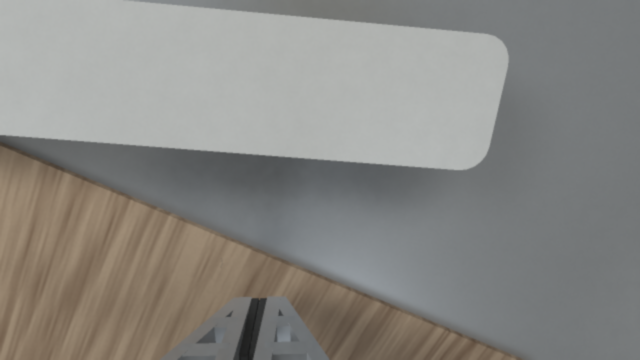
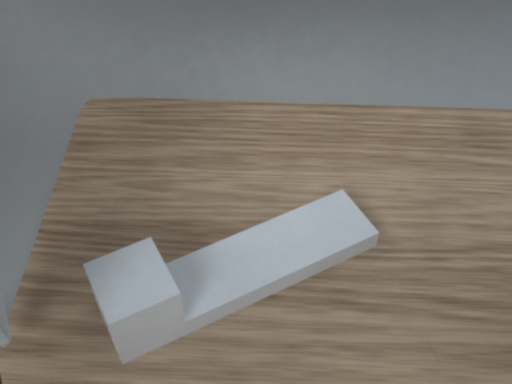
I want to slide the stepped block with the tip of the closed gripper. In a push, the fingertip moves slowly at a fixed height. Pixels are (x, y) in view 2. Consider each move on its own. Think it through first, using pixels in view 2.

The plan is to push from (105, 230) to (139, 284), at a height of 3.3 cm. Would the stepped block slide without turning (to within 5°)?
Center of mass: (210, 276)
Looking along the push, its line passes 3.5 cm right of the center of mass.
Pushing on the right turns it counterclockwise.
Answer: No

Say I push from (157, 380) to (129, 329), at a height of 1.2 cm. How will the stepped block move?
Center of mass: (210, 276)
Looking along the push, its line passes 4.6 cm left of the center of mass.
Pushing on the left turns it clockwise.
Answer: It slides, and turns clockwise by about 15° (seen from above).

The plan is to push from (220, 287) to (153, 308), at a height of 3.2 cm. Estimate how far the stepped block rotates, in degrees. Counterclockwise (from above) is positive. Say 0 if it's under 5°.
Center of mass: (210, 276)
Looking along the push, its line passes 2.0 cm left of the center of mass.
Pushing on the left turns it clockwise.
Answer: -6
